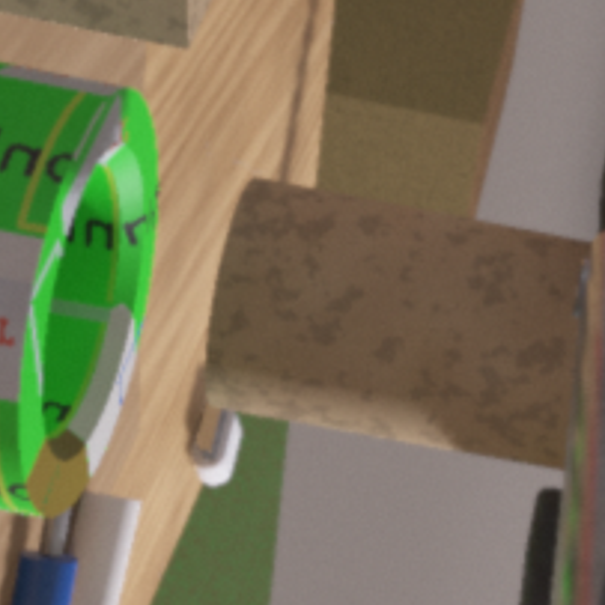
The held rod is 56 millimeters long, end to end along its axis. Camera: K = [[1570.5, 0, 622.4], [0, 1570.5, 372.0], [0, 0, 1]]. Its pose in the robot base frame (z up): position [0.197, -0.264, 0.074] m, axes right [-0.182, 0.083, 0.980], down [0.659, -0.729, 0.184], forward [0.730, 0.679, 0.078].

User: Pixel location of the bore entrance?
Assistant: [96, 303]

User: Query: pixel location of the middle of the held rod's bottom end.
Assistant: [235, 291]

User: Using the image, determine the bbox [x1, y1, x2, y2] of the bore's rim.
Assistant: [48, 164, 138, 442]

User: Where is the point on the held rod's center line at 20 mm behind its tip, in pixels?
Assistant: [425, 327]

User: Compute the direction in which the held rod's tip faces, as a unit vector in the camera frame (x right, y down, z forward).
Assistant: [-0.98, -0.18, -0.08]

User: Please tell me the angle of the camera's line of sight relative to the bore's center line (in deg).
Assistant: 76

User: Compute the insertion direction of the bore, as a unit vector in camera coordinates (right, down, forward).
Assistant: [-0.98, -0.18, -0.08]

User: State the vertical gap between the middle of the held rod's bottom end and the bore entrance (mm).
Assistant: 14

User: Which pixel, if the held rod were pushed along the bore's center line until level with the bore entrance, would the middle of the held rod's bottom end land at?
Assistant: [100, 266]

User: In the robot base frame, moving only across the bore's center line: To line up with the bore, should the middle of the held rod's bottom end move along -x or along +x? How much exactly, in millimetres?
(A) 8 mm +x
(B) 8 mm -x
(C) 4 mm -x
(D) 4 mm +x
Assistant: D

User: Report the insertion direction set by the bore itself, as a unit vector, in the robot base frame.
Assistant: [0.00, 0.00, -1.00]

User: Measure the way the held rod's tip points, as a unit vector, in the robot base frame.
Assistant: [0.00, 0.00, -1.00]

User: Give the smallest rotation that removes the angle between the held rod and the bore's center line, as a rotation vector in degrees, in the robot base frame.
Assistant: [0, 0, 0]
